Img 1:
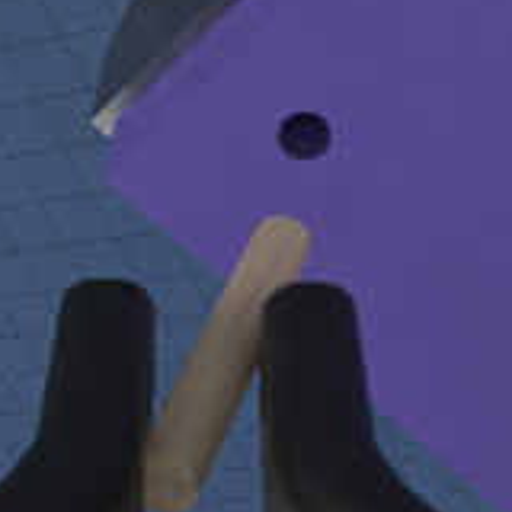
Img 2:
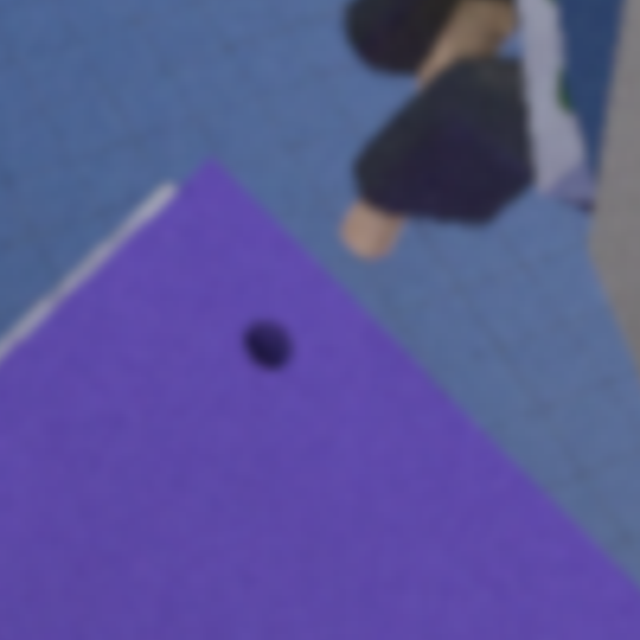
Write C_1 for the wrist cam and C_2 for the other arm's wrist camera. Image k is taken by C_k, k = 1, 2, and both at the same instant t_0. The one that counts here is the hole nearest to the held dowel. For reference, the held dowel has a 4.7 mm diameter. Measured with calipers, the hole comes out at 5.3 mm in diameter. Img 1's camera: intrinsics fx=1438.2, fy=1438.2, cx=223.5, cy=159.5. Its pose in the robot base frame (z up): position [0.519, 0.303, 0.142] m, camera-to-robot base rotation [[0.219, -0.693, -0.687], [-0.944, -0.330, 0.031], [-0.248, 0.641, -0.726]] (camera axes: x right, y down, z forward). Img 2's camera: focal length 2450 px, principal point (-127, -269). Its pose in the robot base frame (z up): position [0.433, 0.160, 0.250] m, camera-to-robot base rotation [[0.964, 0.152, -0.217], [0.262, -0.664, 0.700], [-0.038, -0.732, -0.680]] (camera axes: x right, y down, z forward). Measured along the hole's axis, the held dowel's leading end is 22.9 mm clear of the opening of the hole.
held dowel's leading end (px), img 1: (283, 240)
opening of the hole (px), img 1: (304, 136)
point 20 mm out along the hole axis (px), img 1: (314, 239)
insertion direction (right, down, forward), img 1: [0.01, -0.45, 0.89]
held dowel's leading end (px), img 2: (366, 237)
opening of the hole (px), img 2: (268, 344)
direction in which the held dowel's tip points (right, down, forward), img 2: [-0.20, 0.74, 0.65]
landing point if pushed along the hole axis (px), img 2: (280, 320)
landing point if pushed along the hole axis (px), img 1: (276, 121)

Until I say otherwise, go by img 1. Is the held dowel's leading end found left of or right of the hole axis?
left

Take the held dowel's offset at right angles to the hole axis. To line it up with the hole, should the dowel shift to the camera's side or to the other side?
the other side

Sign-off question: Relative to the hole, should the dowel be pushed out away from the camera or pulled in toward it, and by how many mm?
Out away from the camera, 2 mm

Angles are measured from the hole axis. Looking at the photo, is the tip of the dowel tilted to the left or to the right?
To the right.

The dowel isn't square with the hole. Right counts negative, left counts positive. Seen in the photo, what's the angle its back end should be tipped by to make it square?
-15°
